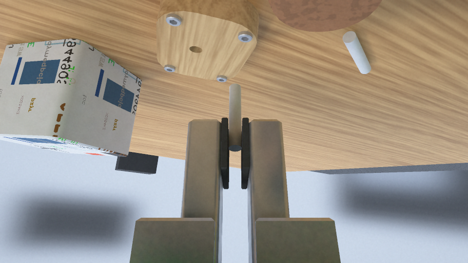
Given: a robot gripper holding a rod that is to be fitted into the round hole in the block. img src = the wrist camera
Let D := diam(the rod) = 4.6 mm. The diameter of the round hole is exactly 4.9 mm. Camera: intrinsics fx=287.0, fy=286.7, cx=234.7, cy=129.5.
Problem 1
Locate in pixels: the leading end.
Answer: (235, 87)

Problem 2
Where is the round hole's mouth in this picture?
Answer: (195, 49)

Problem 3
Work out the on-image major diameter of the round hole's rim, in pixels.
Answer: 13 px

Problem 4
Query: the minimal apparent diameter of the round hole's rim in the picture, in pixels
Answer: 6 px

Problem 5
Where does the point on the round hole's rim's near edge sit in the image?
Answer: (195, 46)

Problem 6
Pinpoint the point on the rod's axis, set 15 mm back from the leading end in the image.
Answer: (235, 118)

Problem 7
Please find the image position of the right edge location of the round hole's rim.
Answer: (202, 50)

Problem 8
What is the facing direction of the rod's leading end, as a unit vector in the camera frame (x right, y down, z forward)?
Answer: [0.00, -0.83, 0.55]

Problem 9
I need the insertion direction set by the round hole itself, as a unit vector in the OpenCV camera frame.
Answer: [0.10, -0.97, 0.23]

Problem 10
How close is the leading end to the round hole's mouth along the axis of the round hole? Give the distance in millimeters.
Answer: 9.7 mm

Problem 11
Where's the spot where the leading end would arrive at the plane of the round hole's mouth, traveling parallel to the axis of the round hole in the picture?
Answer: (237, 65)

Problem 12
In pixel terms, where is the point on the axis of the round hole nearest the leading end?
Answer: (192, 73)

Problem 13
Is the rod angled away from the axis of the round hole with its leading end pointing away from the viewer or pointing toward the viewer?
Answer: Away

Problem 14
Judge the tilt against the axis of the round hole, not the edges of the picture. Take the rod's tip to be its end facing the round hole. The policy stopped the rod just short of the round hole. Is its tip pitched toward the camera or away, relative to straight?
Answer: Its tip is pitched away from the camera.

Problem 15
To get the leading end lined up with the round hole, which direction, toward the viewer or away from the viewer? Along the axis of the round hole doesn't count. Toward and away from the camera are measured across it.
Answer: Toward

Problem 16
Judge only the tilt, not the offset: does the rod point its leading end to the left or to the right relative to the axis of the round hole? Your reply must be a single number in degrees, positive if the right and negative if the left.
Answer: -3

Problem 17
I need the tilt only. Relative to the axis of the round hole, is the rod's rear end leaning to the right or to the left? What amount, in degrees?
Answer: Right, 3°
